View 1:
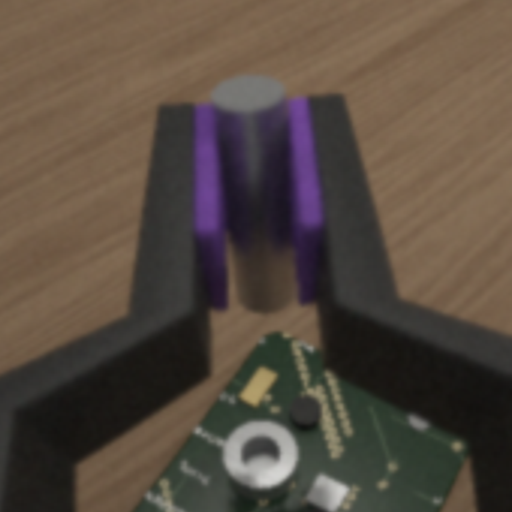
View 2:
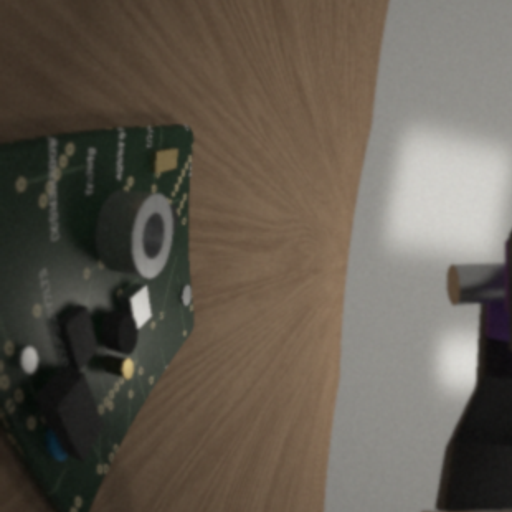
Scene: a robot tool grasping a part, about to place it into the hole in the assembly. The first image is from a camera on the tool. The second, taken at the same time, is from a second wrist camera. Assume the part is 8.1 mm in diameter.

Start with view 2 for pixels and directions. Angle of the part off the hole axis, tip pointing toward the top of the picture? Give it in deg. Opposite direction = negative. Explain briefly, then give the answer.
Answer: Tip at (452, 285)
10 mm back along its center line: (499, 282)
If it were straight, that would be at (500, 290)
The difference has a component of 7.3 px toward the top of the picture
At about 4.92 px/mm, that's 7.3 / 4.92 = 1.5 mm
Its tail end leans asin(1.5 / 10) = 9° that way, so its tip points toward the bottom of the picture
Answer: -9
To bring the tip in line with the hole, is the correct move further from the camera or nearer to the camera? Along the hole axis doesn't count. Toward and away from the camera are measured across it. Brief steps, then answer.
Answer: View 2: tip at (452, 285), hole at (154, 236)
View 1: tip at (265, 292), hole at (260, 453)
Let g be the gap along the axis, d the offset away from view 2's camera, and s the offset downward in view 2
s ≈ 1.8 mm
In view 2 it looks 52.4 mm out along the axis: 0.84 g + 0.55 d - 0.01 s = 52.4
In view 1 it looks 3.5 mm across the axis (right is positive): 0.86 d + 0.51 s = 3.5
Solving: g = 60.4 mm, d = 3.0 mm
Answer: Nearer
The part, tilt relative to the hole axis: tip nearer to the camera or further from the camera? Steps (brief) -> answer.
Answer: If it were straight, the part would be seen about 104° from end-on
It's seen about 108° from end-on
Its tail end leans 108 - 104 = 4° further from the camera, so its tip points nearer to the camera
Answer: Nearer
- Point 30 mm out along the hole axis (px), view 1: (252, 393)
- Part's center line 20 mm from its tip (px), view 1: (255, 172)
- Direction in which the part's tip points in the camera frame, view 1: [0.09, 0.83, 0.55]
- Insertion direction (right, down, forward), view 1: [0.07, 0.72, 0.69]
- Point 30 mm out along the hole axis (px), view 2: (292, 255)
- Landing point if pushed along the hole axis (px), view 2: (159, 246)
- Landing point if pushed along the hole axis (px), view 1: (276, 451)
